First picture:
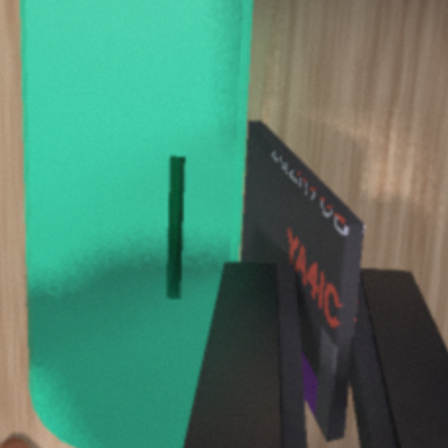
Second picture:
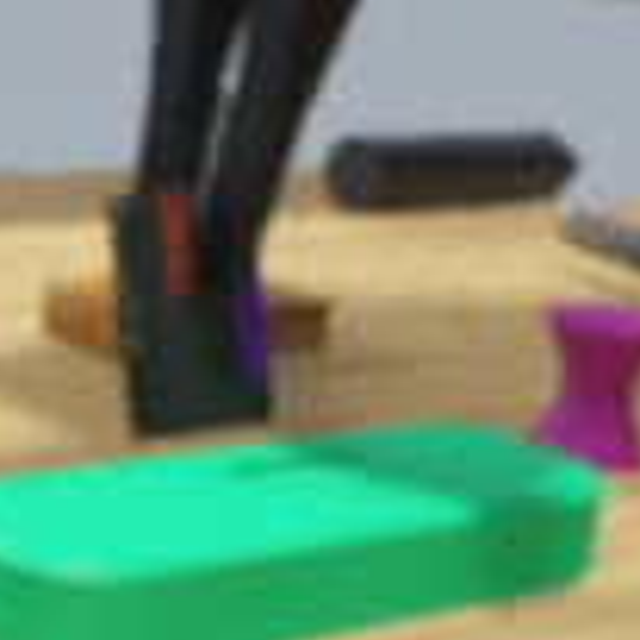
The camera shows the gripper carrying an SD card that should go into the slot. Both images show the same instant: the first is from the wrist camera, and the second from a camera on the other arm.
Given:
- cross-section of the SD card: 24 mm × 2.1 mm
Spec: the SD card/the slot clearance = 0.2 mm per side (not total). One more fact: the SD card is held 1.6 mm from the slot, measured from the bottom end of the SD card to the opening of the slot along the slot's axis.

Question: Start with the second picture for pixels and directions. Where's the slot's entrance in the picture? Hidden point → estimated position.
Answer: (296, 463)
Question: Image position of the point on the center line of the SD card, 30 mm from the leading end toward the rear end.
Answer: (182, 207)
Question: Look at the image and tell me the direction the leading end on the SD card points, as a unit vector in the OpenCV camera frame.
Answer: [0.10, 0.99, 0.14]
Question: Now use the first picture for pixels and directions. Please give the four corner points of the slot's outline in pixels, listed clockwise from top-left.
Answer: (169, 155), (185, 156), (180, 299), (165, 298)
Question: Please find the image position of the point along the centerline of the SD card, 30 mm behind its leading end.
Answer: (337, 324)
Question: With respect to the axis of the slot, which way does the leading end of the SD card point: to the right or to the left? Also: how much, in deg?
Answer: left, 17.9 degrees
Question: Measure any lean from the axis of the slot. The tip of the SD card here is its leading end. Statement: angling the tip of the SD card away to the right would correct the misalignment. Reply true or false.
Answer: true
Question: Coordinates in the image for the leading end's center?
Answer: (250, 195)
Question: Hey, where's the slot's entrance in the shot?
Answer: (175, 229)
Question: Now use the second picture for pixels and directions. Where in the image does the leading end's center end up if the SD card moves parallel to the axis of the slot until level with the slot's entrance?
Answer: (203, 444)
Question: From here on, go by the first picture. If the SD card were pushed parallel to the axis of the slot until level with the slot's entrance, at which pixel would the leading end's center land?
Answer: (250, 191)
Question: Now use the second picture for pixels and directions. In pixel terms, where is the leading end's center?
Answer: (204, 433)
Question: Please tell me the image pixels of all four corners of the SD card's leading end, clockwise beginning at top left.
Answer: (130, 443), (265, 424), (275, 423), (140, 442)
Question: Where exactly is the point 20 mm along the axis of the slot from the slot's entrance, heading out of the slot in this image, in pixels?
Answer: (315, 316)
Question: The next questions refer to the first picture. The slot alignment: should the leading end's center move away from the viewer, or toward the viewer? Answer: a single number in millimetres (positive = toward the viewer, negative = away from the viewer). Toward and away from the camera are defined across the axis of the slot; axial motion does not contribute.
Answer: -8.3
